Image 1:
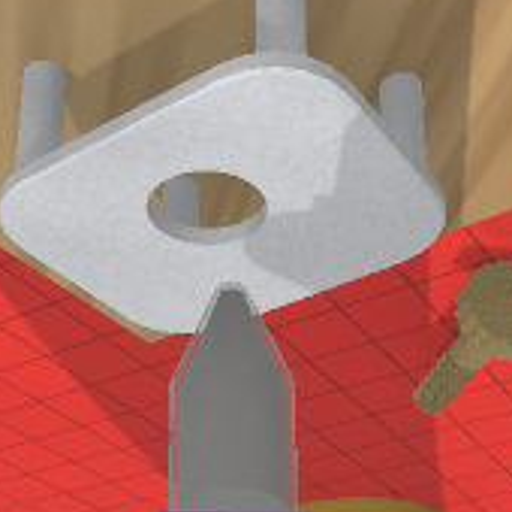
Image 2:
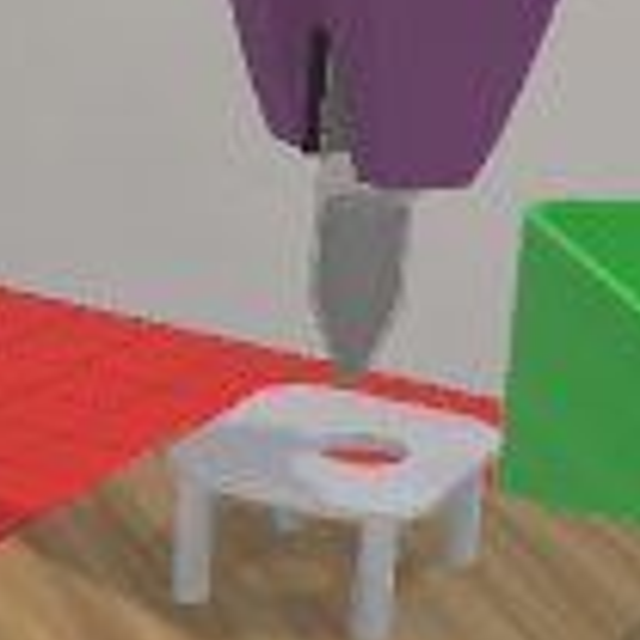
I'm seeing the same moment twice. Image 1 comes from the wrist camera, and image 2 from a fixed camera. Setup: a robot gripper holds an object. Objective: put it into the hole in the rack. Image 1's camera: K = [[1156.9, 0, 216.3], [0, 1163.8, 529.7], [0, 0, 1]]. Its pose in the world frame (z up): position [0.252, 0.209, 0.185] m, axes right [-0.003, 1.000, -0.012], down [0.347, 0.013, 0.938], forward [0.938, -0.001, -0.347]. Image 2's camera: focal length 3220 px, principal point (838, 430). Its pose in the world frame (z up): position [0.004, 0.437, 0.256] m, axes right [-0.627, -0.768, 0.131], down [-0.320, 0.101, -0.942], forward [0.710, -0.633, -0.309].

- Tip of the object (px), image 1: (231, 289)
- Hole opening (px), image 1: (206, 209)
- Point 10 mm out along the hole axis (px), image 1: (205, 287)
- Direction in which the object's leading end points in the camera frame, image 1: [0.00, -0.93, 0.37]
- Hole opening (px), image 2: (361, 448)
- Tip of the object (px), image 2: (348, 381)
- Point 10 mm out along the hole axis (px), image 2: (367, 380)
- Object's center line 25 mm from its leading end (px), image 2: (364, 207)
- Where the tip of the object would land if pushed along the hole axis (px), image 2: (342, 450)
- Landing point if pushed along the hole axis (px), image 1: (232, 211)
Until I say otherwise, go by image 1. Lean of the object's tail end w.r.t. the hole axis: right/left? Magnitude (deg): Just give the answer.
Right, 0.7 deg
